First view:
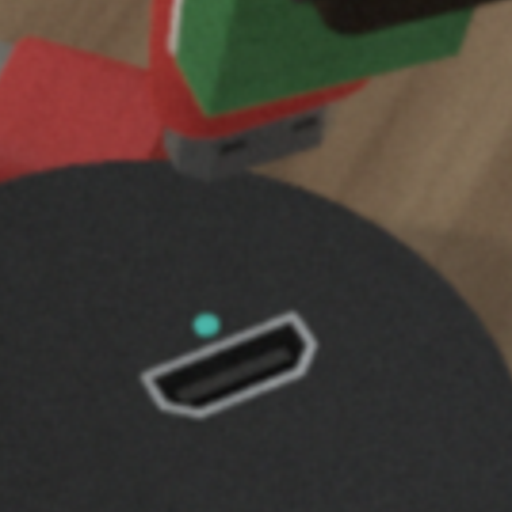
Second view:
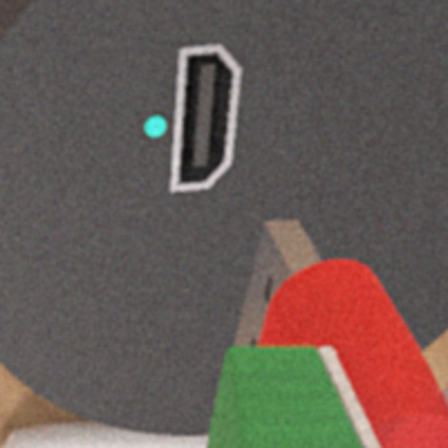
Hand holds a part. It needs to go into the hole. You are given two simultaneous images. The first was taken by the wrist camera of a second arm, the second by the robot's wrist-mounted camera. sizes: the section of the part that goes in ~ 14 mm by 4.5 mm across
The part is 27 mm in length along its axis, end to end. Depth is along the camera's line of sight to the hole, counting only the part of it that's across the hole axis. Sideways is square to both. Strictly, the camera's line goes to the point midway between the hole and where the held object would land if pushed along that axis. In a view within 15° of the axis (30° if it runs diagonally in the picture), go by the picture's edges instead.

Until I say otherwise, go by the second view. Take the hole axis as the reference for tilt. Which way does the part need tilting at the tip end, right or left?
Right
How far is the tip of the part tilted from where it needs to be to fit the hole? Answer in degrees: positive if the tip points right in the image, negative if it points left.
-3°
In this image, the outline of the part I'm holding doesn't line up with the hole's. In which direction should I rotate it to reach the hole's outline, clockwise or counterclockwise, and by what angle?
Counterclockwise, 6°.
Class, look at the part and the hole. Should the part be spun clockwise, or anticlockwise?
anticlockwise
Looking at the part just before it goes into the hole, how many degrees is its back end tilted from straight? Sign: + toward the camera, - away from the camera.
-4°
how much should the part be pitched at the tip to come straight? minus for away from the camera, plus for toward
-4°
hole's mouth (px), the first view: [234, 369]
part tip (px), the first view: [254, 144]
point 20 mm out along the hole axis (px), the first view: [245, 234]
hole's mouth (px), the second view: [205, 120]
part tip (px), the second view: [271, 289]
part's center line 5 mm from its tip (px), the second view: [288, 324]
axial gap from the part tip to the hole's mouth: 32.2 mm
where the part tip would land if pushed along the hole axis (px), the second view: [206, 120]
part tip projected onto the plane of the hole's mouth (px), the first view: [235, 370]
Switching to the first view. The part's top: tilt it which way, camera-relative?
Away from the camera.
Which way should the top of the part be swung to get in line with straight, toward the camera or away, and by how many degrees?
Away from the camera, 5°
